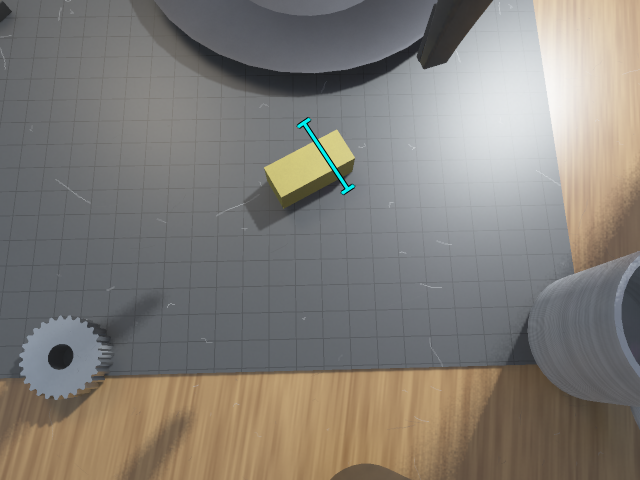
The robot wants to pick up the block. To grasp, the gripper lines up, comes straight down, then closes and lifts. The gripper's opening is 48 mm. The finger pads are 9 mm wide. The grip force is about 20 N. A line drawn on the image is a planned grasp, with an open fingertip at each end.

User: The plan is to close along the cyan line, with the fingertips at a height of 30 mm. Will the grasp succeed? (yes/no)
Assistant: no
